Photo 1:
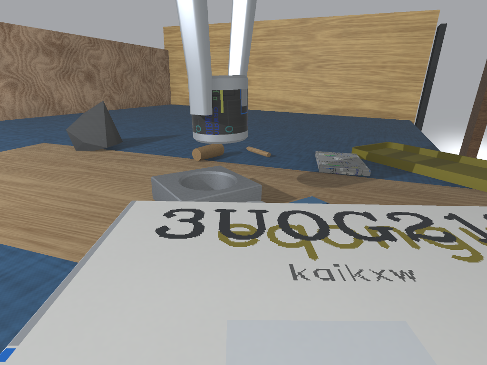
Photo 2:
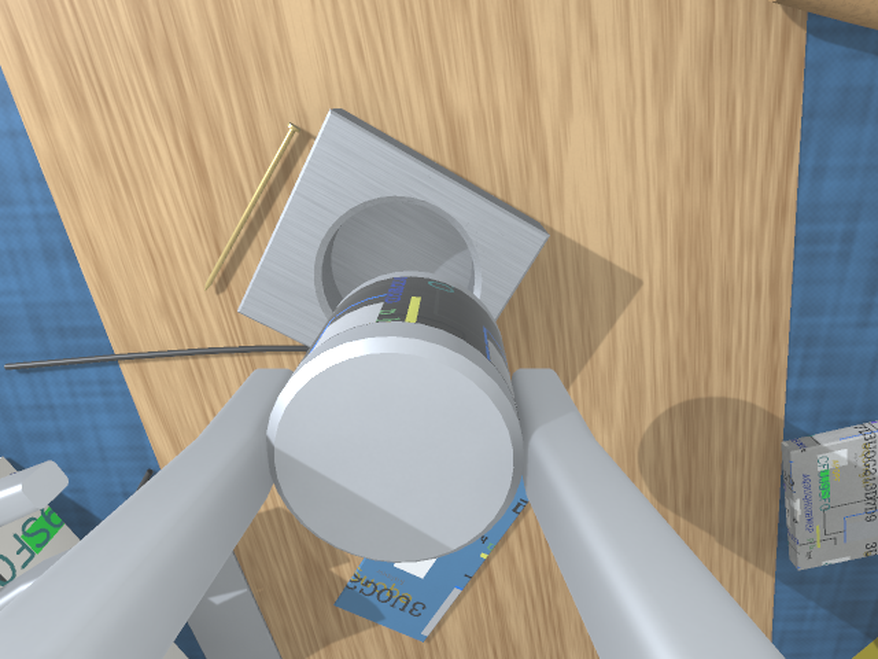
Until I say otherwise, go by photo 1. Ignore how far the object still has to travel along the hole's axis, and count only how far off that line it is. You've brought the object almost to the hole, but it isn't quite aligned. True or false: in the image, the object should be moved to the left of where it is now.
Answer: True
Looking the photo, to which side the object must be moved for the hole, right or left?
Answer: Left
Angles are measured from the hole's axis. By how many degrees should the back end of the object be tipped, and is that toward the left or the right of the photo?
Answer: 2.5°, toward the right.
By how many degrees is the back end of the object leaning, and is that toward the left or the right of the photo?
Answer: 2.5°, toward the left.
